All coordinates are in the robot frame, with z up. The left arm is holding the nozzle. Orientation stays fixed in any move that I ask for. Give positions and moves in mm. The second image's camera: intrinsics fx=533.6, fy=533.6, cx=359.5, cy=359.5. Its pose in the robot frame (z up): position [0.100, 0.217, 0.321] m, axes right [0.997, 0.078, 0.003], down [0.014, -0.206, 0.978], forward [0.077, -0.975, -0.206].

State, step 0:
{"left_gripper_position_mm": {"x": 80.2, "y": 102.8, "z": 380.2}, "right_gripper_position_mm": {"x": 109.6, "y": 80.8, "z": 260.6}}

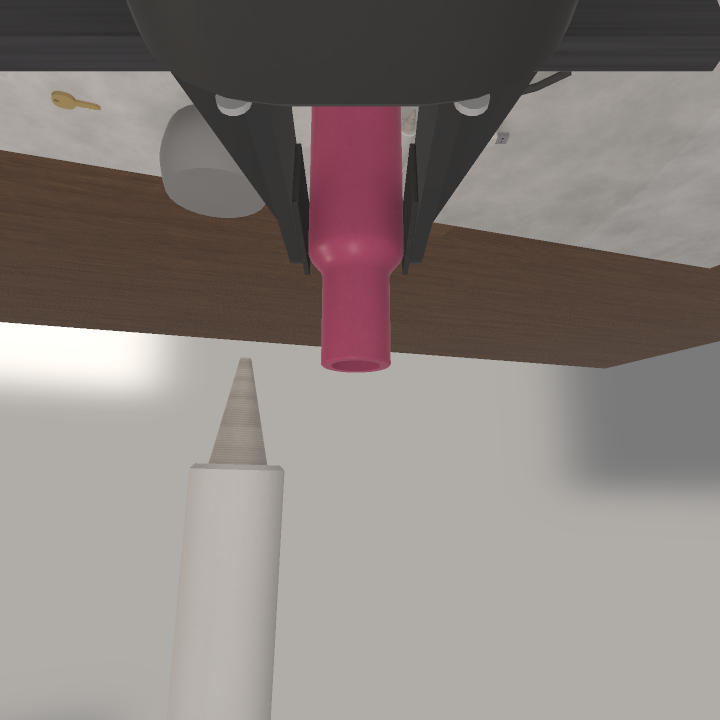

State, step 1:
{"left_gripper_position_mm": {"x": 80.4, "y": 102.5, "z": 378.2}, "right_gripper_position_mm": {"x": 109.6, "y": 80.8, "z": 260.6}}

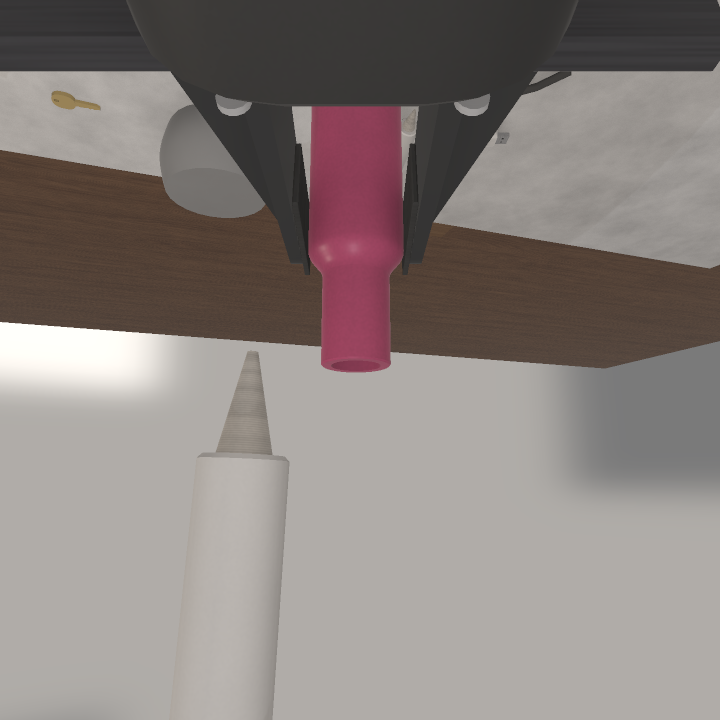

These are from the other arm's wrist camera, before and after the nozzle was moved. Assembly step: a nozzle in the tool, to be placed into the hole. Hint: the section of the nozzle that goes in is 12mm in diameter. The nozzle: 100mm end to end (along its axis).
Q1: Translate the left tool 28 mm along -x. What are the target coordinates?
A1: {"x": 52.4, "y": 102.5, "z": 378.2}
